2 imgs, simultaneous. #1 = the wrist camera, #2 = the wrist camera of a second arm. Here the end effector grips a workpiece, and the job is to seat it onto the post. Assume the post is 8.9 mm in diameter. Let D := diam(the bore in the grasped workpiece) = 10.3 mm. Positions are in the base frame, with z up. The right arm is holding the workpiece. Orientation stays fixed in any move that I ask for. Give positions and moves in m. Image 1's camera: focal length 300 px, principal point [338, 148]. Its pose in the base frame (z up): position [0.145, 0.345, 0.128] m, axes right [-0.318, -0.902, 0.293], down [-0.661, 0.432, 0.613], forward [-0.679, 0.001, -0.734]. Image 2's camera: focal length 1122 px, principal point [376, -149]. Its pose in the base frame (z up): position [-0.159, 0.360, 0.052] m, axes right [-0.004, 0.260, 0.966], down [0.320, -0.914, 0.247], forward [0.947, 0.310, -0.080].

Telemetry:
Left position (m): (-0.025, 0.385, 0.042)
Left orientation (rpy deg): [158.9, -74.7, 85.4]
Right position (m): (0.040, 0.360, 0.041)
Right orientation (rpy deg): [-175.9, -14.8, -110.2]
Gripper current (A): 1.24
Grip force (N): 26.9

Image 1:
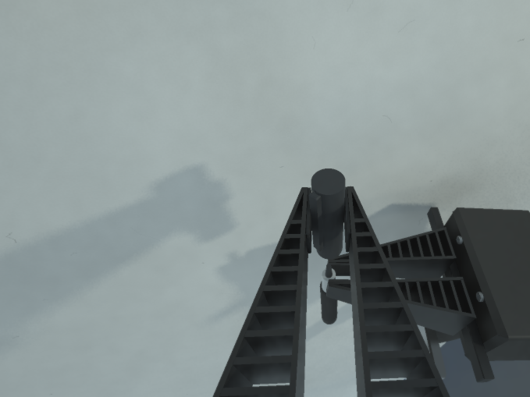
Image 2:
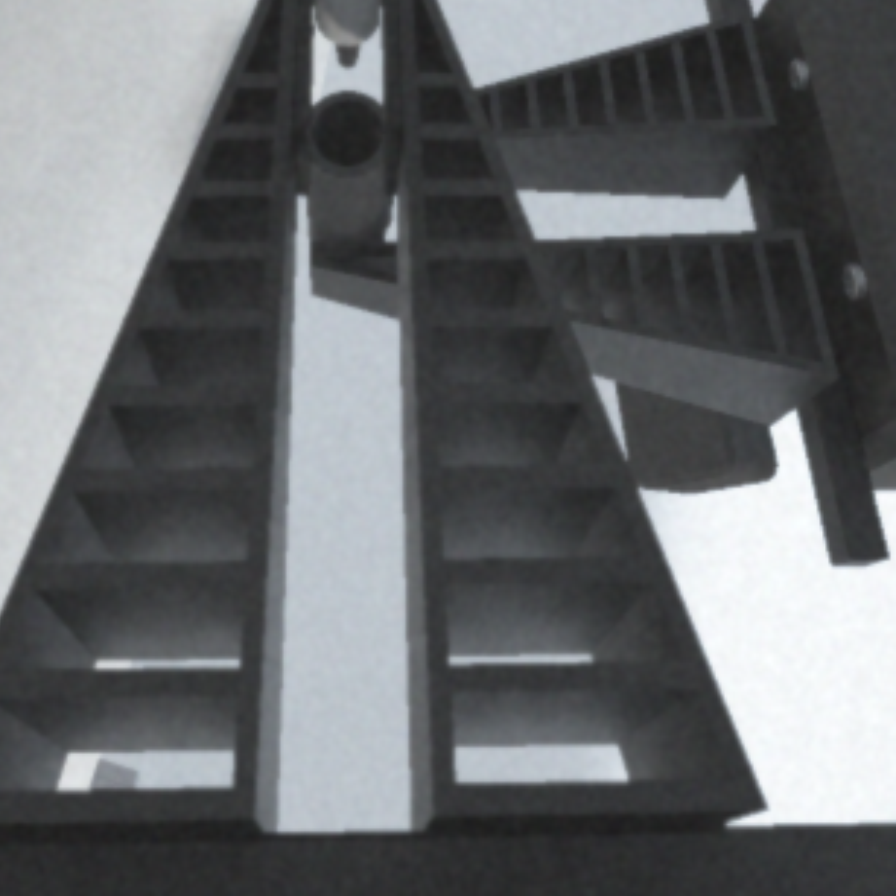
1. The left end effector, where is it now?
(-0.025, 0.385, 0.042)
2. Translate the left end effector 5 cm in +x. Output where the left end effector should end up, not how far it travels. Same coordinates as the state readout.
(0.025, 0.385, 0.042)
